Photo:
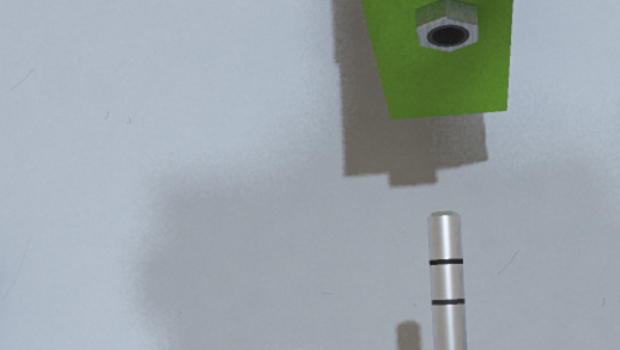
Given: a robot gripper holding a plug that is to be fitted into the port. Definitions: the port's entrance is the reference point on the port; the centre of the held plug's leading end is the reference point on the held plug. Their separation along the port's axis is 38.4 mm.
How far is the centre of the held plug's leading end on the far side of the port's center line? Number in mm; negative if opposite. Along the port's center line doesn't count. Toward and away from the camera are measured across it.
-2.3
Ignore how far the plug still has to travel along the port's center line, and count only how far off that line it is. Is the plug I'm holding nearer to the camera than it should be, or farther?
It's nearer than it should be.
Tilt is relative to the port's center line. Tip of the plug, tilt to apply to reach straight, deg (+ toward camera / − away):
-13°
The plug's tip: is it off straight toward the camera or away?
Toward, by 13°.
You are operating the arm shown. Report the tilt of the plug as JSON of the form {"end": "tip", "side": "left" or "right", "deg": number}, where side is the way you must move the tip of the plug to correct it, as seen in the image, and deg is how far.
{"end": "tip", "side": "left", "deg": 2}
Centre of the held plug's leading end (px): (443, 212)
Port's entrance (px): (448, 35)
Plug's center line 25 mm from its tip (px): (450, 344)
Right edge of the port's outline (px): (464, 34)
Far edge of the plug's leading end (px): (444, 213)
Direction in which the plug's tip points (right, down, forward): [-0.05, -1.00, 0.03]
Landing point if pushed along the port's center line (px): (429, 31)
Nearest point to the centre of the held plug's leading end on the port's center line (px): (463, 214)
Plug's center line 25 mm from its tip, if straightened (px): (454, 342)
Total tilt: 13 degrees
